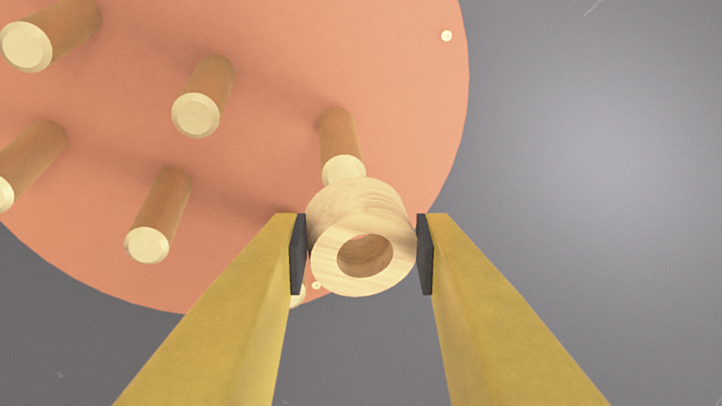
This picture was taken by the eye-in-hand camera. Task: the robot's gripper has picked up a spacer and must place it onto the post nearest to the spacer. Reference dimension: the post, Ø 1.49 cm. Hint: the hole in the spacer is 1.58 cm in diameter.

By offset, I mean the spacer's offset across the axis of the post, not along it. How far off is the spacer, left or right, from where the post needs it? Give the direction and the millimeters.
1.0 mm right
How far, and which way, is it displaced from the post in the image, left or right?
1.0 mm right
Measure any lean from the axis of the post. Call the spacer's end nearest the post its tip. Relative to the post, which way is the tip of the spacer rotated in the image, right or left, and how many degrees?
Left, 5 degrees
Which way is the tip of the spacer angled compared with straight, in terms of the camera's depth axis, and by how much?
Toward the camera, 10°
